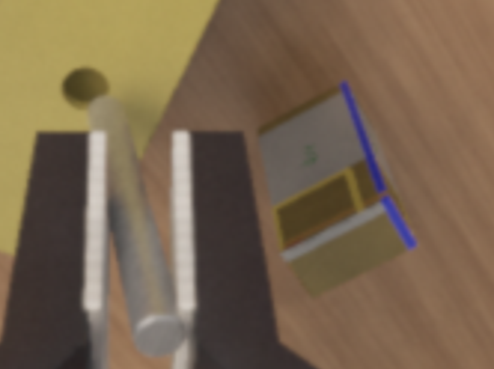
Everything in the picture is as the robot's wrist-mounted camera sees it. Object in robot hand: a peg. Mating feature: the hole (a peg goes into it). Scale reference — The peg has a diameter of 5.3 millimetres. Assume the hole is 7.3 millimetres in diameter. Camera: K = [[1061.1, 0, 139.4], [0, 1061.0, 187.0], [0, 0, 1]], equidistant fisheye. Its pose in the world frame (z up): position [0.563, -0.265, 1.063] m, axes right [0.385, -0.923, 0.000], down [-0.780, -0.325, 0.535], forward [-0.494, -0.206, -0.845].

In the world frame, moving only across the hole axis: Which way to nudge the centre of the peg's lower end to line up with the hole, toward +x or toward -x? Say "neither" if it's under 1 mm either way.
-x
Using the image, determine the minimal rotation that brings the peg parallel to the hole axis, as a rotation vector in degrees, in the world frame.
[-6, -5, 0]
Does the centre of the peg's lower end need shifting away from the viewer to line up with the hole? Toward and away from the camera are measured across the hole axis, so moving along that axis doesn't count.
yes
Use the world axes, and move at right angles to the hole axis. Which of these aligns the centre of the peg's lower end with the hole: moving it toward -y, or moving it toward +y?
+y
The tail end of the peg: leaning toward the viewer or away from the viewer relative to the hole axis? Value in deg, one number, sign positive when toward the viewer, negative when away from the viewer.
3.4
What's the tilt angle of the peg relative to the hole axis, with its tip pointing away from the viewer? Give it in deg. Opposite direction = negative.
3.4
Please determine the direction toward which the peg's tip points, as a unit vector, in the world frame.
[-0.09, 0.10, -0.99]
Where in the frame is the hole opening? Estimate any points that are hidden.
(85, 89)
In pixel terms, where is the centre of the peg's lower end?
(105, 112)
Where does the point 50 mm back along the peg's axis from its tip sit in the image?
(157, 327)
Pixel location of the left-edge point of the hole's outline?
(61, 87)
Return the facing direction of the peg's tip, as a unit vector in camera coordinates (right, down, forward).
[-0.13, -0.49, 0.86]
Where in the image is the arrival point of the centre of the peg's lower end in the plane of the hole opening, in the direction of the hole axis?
(107, 77)
